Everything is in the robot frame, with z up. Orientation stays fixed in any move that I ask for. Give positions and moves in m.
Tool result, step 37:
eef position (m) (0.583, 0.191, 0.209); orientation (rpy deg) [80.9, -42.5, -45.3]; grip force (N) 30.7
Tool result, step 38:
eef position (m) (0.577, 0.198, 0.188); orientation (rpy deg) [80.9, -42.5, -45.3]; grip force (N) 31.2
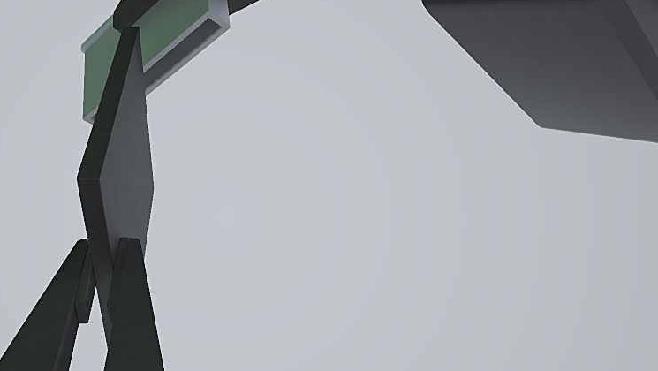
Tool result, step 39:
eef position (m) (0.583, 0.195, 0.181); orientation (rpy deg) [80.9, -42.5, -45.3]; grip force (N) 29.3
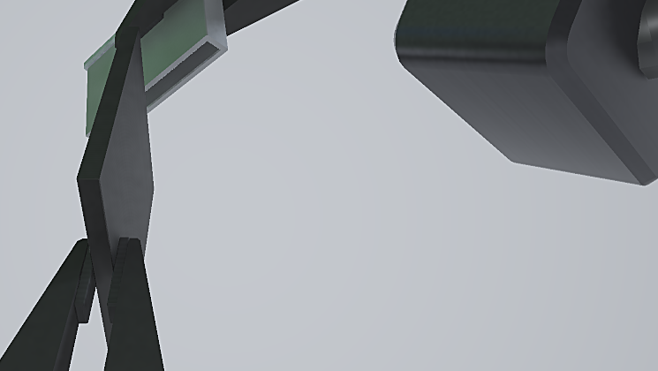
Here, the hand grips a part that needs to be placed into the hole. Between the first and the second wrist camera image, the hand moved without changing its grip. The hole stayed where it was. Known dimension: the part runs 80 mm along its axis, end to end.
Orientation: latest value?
[80.9, -42.5, -45.3]

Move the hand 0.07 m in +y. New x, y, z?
(0.583, 0.265, 0.181)
